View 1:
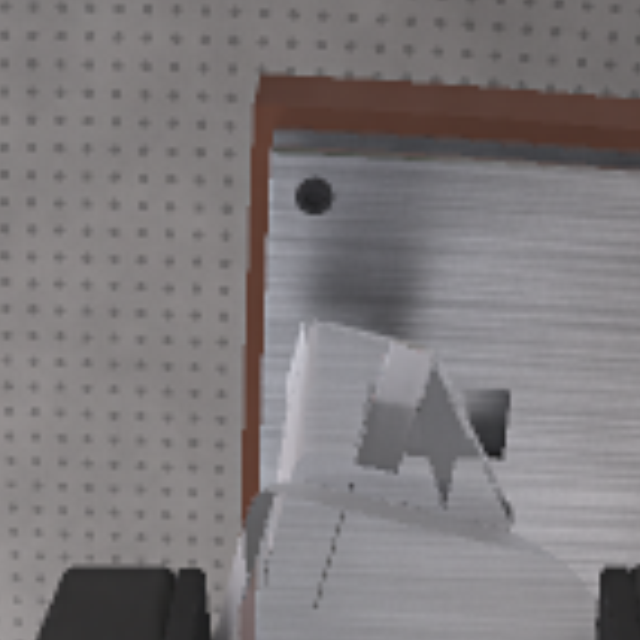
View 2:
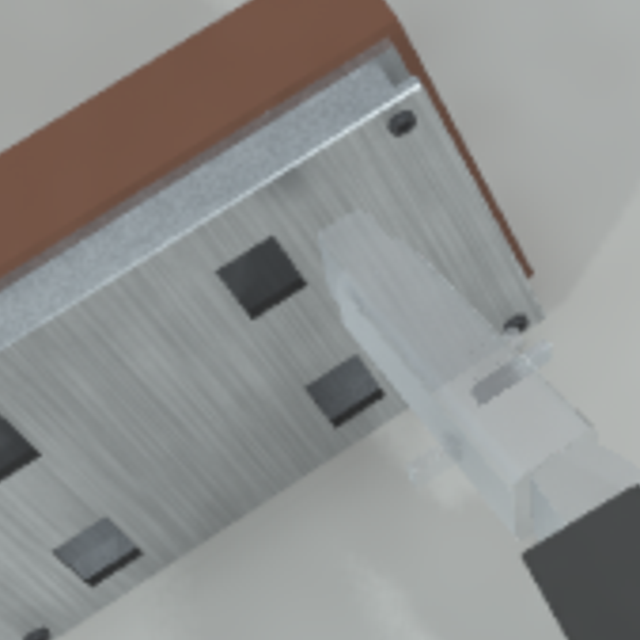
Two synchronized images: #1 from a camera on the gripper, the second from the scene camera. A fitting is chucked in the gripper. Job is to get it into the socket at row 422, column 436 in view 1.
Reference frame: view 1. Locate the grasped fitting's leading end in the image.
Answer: (360, 360)
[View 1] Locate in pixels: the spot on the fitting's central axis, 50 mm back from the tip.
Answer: (386, 539)
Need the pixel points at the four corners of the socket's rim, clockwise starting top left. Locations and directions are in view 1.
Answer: (367, 383), (511, 390), (503, 460), (362, 453)
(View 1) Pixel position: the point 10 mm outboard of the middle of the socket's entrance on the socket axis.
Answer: (440, 458)
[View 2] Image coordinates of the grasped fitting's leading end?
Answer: (341, 246)
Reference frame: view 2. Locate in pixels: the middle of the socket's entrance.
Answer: (262, 278)
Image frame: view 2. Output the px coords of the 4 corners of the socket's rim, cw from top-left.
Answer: (214, 271), (272, 234), (308, 285), (252, 321)
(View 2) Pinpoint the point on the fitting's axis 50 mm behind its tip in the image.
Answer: (548, 475)
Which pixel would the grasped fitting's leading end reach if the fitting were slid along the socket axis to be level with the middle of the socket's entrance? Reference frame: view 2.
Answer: (311, 204)
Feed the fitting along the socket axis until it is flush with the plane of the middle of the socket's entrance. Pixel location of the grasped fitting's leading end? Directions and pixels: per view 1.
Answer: (360, 330)
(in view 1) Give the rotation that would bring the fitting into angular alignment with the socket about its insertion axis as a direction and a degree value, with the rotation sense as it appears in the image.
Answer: anticlockwise 13 deg
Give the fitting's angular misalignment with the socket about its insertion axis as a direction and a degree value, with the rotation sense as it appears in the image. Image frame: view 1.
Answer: clockwise 13 deg
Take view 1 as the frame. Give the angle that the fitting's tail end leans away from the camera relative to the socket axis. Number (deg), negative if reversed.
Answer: -6
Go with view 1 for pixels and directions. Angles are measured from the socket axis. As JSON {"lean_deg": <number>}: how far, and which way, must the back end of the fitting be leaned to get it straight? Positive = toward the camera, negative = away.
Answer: {"lean_deg": -6}
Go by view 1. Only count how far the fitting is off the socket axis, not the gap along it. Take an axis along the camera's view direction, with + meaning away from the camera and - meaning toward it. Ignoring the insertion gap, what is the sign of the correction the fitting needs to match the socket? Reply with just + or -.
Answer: +
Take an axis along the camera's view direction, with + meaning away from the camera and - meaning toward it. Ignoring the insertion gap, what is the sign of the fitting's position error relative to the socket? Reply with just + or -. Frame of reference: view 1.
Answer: -
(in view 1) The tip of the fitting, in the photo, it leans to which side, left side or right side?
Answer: left
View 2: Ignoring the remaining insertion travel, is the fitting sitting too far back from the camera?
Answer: No.
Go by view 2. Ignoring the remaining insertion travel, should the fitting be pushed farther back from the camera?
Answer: Yes.
